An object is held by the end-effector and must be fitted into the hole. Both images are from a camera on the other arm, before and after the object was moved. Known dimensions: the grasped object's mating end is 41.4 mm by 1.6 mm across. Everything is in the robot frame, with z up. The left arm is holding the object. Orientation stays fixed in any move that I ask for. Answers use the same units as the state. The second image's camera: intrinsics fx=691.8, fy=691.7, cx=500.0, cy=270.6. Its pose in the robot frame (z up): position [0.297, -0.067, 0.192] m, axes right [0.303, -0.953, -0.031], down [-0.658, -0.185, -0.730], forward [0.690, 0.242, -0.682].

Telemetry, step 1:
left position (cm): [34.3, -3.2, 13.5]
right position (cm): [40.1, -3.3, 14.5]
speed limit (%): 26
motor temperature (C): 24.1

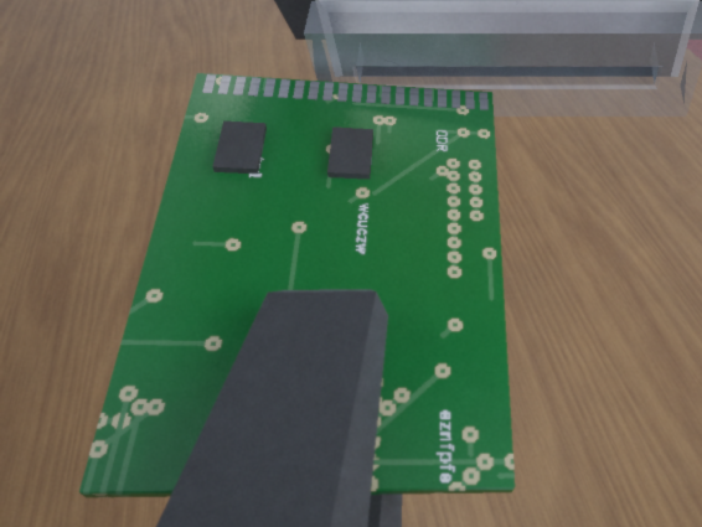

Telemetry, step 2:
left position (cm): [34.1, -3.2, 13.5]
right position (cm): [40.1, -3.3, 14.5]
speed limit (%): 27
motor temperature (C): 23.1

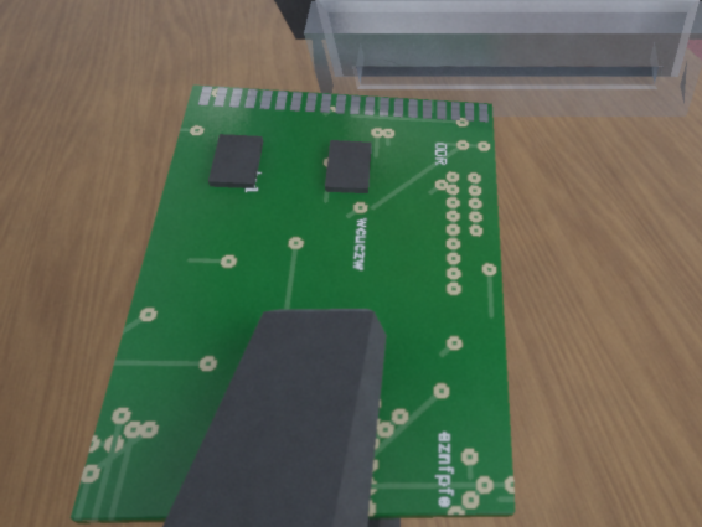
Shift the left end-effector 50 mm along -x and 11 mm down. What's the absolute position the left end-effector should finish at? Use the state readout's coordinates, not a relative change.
[29.1, -3.2, 12.4]
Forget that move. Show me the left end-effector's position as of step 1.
[34.3, -3.2, 13.5]
